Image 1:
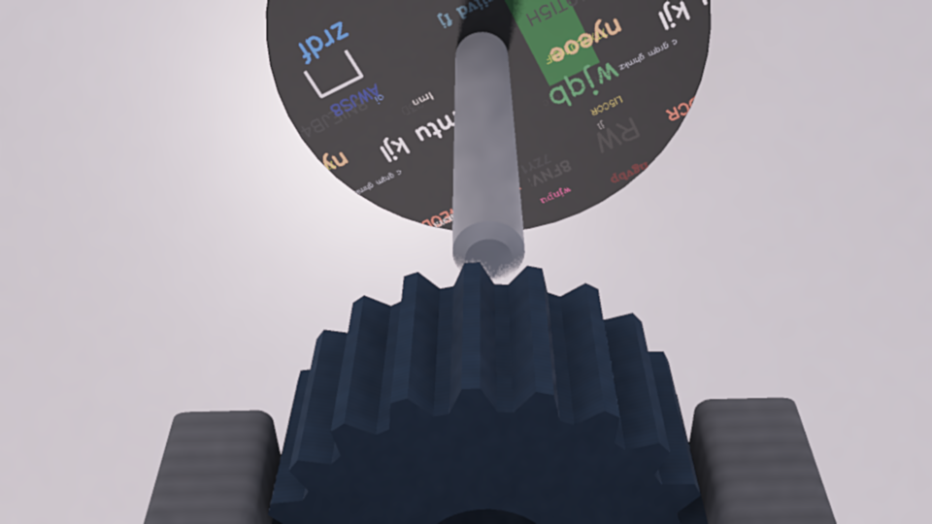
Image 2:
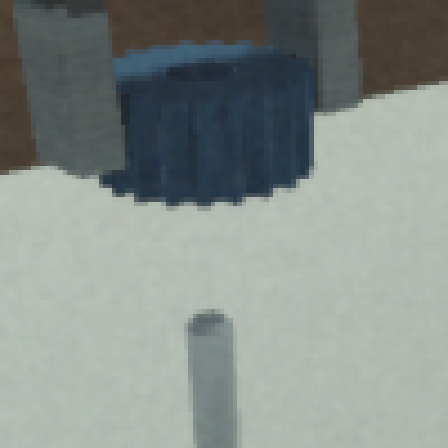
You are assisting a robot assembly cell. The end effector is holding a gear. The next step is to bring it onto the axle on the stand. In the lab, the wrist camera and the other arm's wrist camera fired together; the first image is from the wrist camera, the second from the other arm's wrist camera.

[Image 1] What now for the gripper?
It's lined up and straight, so guide it straight on.
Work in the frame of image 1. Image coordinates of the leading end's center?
[485, 419]
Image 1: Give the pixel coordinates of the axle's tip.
[488, 259]
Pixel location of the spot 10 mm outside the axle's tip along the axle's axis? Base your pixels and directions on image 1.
[490, 310]
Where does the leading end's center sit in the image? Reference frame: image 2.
[204, 167]
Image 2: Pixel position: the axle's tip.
[209, 317]
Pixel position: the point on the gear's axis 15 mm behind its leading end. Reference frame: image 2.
[200, 78]
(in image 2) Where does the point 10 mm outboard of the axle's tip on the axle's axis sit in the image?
[205, 265]
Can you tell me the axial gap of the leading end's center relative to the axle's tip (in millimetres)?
27.5 mm
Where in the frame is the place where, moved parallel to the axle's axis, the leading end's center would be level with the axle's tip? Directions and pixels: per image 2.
[214, 316]
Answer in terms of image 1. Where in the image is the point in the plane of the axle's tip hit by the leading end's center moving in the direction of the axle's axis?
[481, 257]
